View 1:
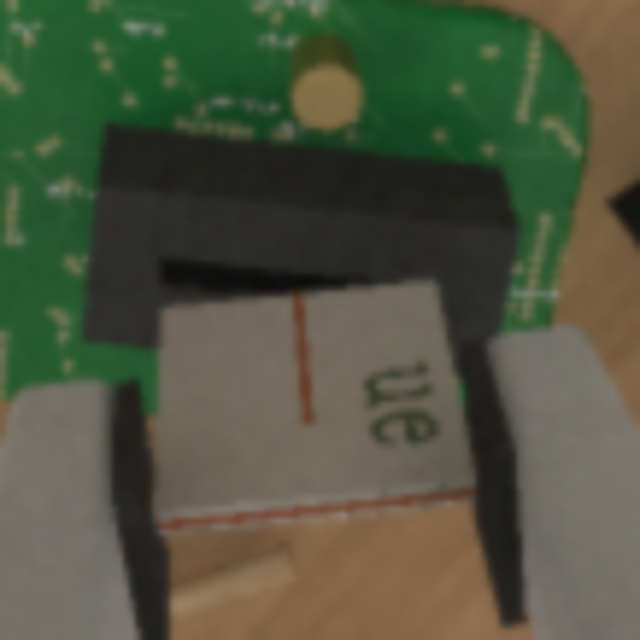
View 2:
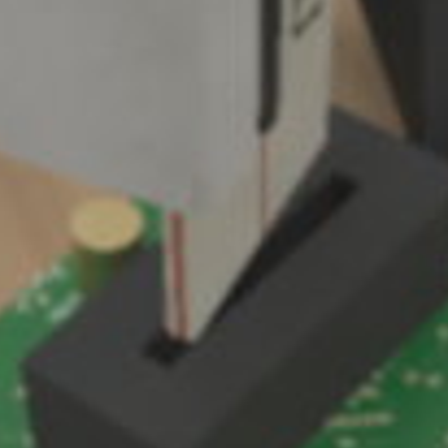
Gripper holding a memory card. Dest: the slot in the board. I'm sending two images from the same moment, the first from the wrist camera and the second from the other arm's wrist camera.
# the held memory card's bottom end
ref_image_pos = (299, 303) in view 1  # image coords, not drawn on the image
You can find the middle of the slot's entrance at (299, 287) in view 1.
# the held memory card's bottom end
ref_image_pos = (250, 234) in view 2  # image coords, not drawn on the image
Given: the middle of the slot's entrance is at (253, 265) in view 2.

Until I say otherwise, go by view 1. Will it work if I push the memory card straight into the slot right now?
No. Roll the memory card 13.3 degrees clockwise, as seen from its tail end. Then push it straight in.
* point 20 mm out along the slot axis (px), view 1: (308, 404)
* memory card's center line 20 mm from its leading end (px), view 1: (309, 424)
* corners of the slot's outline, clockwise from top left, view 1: (162, 259), (437, 287), (432, 314), (159, 286)
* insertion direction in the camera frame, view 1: [-0.14, -0.35, 0.93]
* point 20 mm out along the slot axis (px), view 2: (254, 66)
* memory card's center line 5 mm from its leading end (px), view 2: (250, 187)
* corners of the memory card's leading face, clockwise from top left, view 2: (301, 133), (325, 140), (194, 343), (168, 334)
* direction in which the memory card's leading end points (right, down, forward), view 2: [0.06, 0.57, 0.82]
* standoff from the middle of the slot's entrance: 3.4 mm
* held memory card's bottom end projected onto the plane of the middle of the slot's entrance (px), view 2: (250, 264)
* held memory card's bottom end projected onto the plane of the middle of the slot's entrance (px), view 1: (297, 285)
